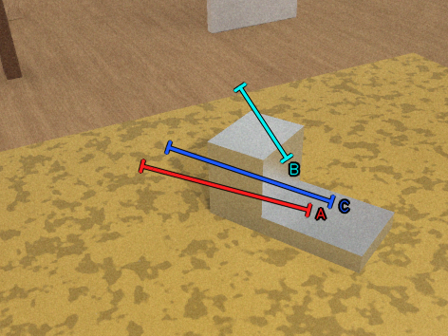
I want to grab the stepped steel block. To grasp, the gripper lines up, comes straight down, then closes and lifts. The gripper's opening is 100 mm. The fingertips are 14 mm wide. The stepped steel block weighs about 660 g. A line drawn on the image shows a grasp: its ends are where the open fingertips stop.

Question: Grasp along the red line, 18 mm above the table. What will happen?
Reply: It's held firmly, and lifts cleanly.
